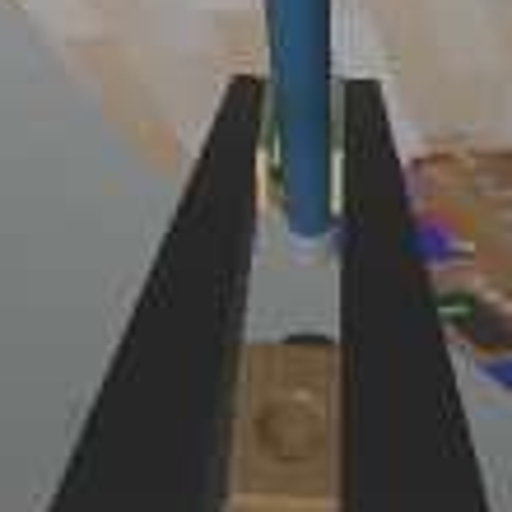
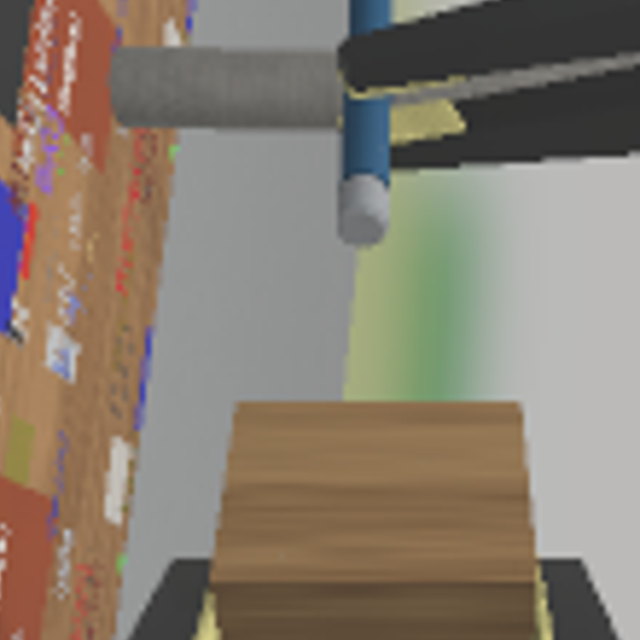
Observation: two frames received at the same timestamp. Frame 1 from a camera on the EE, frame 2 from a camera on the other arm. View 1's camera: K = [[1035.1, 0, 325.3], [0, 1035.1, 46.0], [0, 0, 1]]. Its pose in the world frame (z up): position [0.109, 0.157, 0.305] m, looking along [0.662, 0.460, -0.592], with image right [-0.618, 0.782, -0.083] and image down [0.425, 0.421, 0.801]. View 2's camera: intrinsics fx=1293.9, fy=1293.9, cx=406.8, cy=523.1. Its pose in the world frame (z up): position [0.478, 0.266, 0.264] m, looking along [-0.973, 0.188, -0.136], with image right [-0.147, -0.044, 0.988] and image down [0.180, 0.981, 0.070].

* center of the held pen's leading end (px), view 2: (362,230)
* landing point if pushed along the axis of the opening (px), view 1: (292,400)
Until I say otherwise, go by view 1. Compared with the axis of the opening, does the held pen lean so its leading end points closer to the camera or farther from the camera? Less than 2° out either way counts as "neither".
neither
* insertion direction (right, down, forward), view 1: [-0.09, 0.70, 0.71]
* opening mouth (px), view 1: (291,425)
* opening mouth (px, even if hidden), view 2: (392,465)
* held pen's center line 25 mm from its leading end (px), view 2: (365,144)
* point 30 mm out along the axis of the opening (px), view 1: (300,359)
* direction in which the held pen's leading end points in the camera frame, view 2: [0.00, 0.78, -0.63]
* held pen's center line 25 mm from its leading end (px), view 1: (308,164)
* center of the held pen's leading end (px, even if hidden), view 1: (313,248)
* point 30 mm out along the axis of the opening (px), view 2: (393,337)
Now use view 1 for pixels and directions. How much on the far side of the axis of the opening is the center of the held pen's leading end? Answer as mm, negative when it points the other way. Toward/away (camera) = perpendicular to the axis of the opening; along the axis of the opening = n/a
5.6
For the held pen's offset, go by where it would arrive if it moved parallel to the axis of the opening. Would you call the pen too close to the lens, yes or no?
No
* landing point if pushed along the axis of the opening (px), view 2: (351,465)
